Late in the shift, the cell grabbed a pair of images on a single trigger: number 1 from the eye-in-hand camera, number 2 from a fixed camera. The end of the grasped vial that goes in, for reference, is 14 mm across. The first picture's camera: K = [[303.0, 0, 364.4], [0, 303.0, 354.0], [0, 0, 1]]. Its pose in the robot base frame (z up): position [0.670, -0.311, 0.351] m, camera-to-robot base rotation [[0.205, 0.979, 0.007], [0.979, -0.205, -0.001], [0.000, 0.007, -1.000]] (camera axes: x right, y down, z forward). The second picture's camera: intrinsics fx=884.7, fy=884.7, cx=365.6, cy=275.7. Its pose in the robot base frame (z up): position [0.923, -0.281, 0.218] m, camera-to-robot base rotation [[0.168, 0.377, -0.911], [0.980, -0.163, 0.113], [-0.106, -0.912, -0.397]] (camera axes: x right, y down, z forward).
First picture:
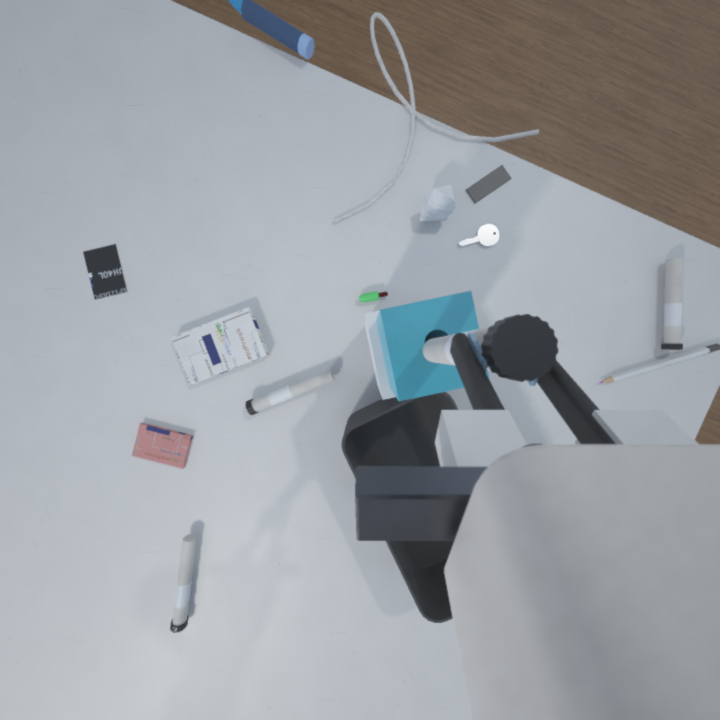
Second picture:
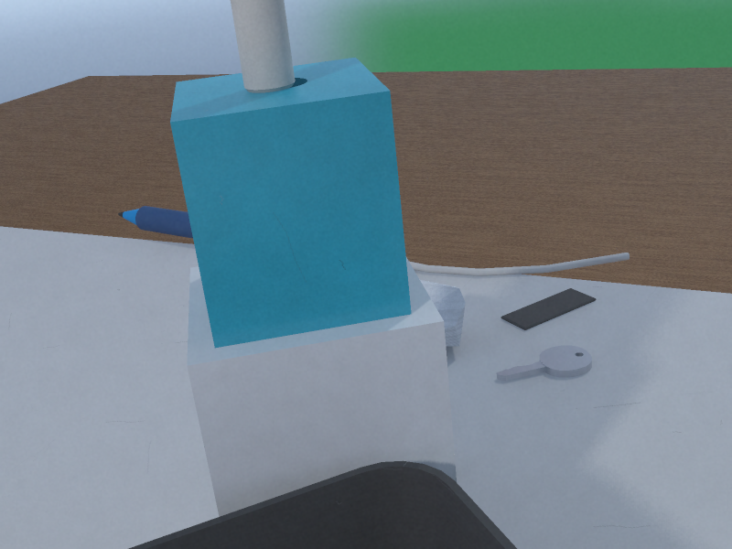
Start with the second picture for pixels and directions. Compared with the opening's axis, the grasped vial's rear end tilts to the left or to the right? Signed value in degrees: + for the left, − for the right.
0

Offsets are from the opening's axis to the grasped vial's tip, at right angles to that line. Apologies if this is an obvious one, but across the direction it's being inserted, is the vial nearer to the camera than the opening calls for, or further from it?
nearer

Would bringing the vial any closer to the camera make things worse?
Yes

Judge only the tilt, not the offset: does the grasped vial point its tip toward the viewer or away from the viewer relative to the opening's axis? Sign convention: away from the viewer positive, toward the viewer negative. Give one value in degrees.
0

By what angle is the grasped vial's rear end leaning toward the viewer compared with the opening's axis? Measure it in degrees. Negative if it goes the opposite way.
0

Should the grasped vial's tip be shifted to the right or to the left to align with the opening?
right

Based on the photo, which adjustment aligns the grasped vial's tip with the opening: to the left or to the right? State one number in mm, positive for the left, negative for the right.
-2.8
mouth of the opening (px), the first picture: [437, 342]
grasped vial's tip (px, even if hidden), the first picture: [434, 350]
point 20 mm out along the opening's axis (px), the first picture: [446, 341]
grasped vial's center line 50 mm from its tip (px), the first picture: [460, 349]
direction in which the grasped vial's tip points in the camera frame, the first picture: [0.00, -0.01, 1.00]
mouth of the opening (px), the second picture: [279, 84]
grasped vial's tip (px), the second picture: [270, 87]
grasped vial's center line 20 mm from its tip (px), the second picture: [259, 12]
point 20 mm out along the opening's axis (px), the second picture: [269, 10]
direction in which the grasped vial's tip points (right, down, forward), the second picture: [0.11, 0.91, 0.40]
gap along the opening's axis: 0.2 mm
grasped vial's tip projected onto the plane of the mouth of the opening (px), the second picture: [270, 88]
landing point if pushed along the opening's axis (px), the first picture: [434, 350]
